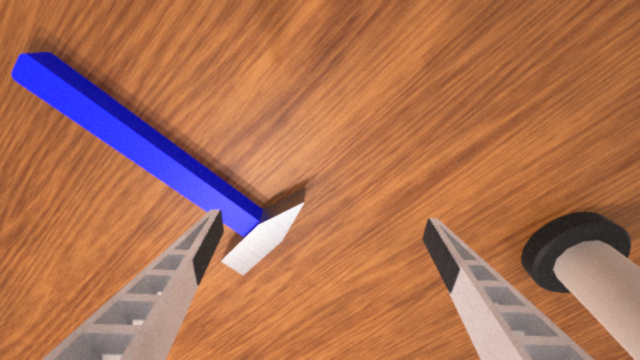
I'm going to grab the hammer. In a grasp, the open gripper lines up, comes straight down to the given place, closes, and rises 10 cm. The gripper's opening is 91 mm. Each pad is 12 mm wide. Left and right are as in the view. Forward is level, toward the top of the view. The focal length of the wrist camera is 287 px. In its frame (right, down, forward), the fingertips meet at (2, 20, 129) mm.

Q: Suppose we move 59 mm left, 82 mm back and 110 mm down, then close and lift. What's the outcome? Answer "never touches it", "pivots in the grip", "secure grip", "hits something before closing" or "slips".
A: secure grip

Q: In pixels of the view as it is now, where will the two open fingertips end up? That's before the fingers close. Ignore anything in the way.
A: (207, 224) and (307, 228)

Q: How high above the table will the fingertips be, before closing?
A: 13 mm

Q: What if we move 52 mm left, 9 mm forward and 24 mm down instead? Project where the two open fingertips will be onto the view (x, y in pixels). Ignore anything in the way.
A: (131, 179) and (311, 187)

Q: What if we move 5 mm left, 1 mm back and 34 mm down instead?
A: (232, 186) and (395, 193)

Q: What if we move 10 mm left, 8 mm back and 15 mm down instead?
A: (214, 217) and (393, 224)

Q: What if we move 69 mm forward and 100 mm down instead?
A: (251, 42) and (391, 50)

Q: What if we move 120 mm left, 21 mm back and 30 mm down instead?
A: (33, 221) and (195, 228)

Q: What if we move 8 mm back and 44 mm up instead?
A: (186, 320) and (465, 328)

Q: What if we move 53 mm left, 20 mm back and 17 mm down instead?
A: (138, 233) and (310, 239)

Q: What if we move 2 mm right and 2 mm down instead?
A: (229, 218) and (428, 226)
